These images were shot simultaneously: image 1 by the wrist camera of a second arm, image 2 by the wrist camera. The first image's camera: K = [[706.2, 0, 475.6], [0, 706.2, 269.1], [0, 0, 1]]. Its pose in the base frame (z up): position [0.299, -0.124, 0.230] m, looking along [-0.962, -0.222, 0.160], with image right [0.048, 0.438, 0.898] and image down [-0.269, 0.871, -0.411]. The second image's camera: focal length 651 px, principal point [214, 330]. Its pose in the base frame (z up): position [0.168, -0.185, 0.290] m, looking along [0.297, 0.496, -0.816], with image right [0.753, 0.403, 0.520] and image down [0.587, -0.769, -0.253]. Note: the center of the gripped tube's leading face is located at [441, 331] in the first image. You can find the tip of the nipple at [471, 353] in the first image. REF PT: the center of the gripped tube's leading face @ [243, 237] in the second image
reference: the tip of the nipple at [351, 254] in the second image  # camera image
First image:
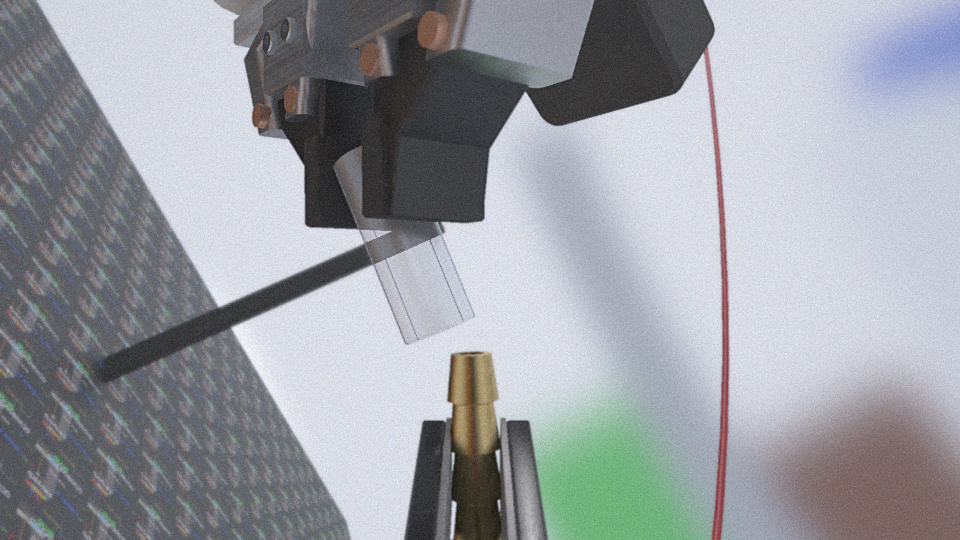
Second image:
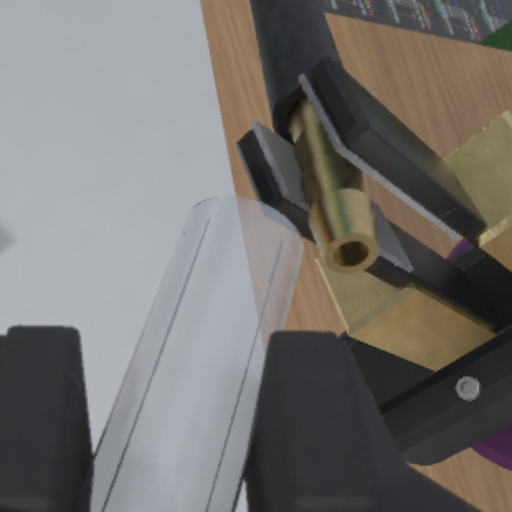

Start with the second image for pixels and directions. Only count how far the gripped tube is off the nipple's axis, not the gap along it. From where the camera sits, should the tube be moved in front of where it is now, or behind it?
behind

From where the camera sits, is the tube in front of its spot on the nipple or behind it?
in front

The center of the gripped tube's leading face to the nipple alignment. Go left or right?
right

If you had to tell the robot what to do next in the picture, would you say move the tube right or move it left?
I'd say move it right.

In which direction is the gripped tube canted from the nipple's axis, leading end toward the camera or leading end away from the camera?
toward

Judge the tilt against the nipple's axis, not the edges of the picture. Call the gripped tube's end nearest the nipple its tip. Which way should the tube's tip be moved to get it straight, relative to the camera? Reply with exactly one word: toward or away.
away
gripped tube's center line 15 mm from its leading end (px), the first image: [406, 247]
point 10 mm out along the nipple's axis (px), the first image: [468, 285]
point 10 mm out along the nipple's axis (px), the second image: [369, 320]
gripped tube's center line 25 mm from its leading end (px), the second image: [170, 464]
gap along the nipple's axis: 2.3 mm
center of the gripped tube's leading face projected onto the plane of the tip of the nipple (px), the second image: [242, 223]
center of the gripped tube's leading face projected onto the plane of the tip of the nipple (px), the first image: [441, 345]

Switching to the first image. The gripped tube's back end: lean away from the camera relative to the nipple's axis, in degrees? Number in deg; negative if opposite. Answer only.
7

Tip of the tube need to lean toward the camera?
No
